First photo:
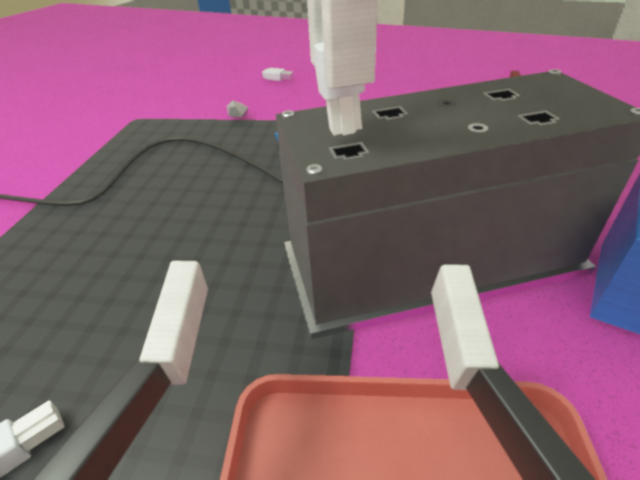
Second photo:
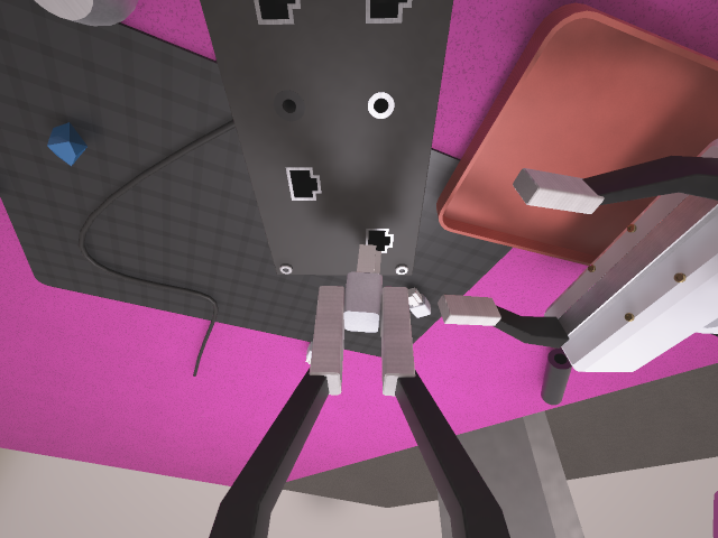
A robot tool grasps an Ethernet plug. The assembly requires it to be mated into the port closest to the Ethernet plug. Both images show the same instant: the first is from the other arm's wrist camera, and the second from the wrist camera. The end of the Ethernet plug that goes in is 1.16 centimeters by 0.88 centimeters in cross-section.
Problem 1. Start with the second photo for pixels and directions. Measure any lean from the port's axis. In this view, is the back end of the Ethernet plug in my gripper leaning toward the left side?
Yes

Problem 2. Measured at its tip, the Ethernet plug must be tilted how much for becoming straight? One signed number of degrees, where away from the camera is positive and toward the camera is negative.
+4°

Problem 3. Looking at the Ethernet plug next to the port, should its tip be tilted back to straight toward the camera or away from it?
Its tip should be tilted back away from the camera.

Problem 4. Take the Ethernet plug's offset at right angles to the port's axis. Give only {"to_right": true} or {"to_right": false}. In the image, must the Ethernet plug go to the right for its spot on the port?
{"to_right": true}

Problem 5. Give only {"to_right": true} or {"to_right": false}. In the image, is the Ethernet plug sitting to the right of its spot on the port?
{"to_right": false}

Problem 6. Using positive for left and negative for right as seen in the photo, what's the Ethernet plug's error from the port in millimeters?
+3.8 mm
